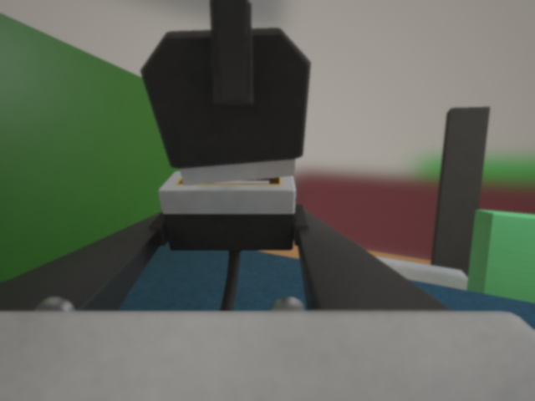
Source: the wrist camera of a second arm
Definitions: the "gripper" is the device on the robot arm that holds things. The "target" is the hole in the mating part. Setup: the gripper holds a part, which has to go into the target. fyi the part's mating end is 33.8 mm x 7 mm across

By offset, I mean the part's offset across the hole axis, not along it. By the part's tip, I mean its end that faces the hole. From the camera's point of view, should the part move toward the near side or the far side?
Toward the far side.
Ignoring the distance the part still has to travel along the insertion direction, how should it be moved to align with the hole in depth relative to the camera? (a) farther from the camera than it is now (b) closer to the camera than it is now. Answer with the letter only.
a
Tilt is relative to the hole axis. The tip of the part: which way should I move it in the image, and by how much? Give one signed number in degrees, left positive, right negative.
3°
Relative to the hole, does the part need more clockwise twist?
Yes.
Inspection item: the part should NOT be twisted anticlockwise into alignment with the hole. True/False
True
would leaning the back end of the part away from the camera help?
yes
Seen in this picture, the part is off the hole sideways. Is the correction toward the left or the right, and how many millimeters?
Toward the left, 3.4 mm
